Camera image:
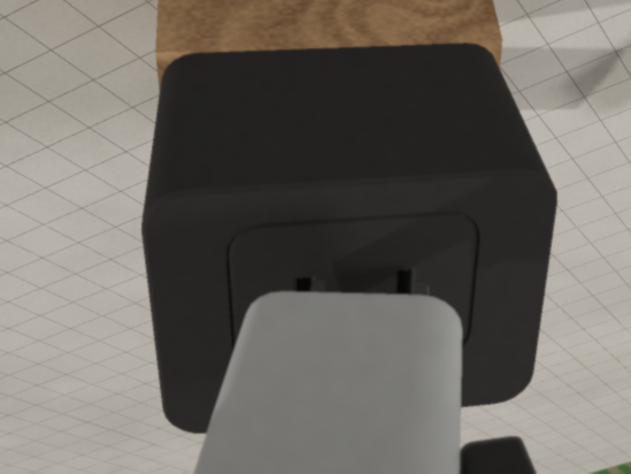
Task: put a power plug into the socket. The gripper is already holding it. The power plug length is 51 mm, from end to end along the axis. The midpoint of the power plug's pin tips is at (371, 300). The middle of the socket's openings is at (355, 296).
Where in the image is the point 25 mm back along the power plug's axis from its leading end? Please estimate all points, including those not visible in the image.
(347, 458)

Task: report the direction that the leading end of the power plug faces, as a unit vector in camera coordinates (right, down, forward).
[0.04, -0.41, 0.91]

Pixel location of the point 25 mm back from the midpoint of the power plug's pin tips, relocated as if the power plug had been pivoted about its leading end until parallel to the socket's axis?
(400, 471)

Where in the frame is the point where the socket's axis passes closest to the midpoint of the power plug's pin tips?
(357, 312)

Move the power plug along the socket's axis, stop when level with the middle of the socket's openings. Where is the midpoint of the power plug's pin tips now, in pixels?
(368, 284)

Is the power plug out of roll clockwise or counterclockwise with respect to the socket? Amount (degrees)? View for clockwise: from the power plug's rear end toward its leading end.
counterclockwise, 3°

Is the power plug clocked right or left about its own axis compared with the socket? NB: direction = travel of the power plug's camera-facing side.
left

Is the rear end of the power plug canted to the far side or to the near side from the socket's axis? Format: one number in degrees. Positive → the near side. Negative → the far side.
6

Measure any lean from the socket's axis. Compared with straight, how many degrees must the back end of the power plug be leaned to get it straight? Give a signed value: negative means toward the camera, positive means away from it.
+6°

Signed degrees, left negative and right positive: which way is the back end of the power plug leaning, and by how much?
-12°

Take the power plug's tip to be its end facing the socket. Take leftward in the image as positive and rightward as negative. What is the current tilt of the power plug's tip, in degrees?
-12°

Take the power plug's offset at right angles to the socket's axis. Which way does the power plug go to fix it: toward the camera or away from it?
Away from the camera, 1.5 mm.

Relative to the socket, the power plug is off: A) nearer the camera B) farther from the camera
A

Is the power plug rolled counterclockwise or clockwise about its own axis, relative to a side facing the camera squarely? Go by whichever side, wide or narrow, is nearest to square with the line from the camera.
counterclockwise

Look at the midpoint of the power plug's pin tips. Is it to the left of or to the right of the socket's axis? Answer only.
right

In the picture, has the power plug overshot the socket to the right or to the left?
It has overshot to the right.

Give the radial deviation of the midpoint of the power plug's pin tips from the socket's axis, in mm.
2.5 mm
